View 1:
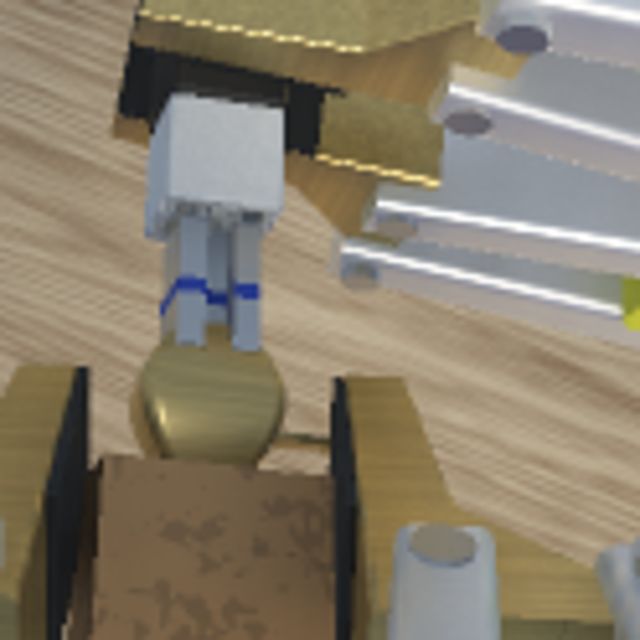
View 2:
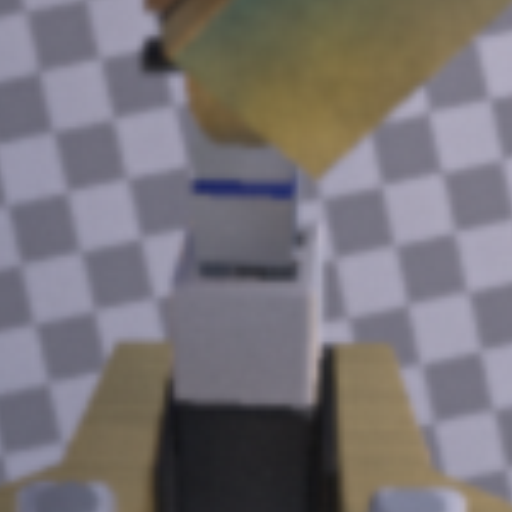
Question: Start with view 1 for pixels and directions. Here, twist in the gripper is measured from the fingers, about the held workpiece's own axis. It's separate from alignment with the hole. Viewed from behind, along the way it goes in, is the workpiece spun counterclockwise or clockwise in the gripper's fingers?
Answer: clockwise
